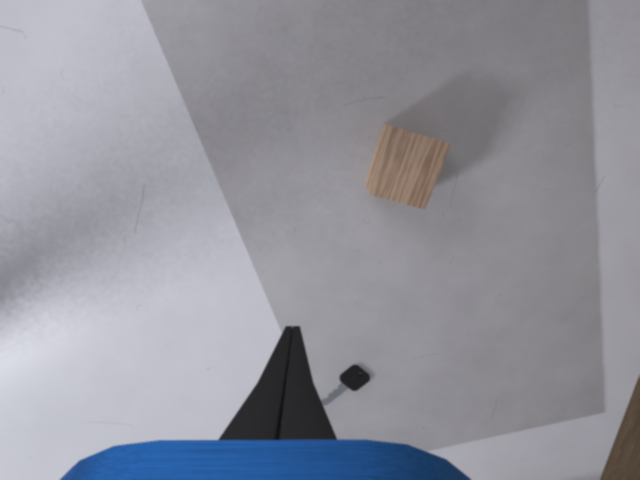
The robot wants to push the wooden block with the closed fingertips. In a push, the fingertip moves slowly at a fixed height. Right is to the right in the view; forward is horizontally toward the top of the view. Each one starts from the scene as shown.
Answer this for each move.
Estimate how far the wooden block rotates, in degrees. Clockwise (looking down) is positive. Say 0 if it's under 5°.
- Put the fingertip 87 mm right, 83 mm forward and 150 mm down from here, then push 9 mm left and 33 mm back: 11
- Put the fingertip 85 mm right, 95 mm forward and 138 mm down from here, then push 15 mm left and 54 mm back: 11
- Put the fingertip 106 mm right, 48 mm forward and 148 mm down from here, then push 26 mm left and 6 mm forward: -20
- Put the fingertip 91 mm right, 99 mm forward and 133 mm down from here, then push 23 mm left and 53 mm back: 0
